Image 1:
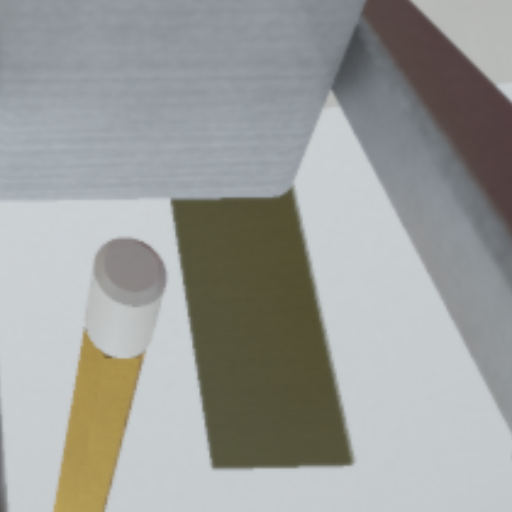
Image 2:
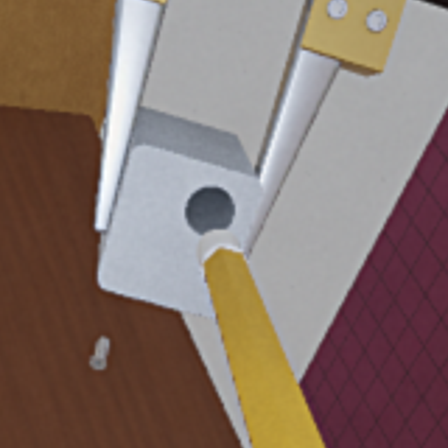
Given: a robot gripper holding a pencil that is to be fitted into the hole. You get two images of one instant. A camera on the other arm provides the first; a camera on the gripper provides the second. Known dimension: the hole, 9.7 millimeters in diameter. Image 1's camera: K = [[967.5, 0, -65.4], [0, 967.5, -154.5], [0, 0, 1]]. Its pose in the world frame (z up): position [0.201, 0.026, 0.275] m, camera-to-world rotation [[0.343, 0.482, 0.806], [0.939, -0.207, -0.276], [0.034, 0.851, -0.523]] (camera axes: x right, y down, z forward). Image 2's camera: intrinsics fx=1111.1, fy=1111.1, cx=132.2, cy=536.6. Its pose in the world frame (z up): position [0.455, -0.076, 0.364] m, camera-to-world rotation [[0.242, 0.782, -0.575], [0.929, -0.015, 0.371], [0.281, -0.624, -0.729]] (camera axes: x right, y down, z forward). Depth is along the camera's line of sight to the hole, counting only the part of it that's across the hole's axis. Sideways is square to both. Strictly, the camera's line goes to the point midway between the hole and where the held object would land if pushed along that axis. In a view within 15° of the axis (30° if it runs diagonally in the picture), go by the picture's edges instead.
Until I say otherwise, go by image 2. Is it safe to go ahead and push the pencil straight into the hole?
Yes. It's lined up and straight, so slide it straight in.
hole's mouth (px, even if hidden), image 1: (172, 111)
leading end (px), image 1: (131, 266)
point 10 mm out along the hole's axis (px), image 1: (157, 176)
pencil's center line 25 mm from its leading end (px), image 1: (107, 376)
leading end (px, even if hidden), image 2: (218, 250)
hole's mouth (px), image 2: (210, 211)
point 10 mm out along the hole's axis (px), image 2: (213, 224)
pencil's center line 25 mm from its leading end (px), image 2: (231, 289)
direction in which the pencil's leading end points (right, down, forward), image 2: [-0.01, -0.46, 0.89]
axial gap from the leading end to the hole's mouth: 27.2 mm
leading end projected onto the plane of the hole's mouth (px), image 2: (207, 212)
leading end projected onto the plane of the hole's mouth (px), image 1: (167, 107)
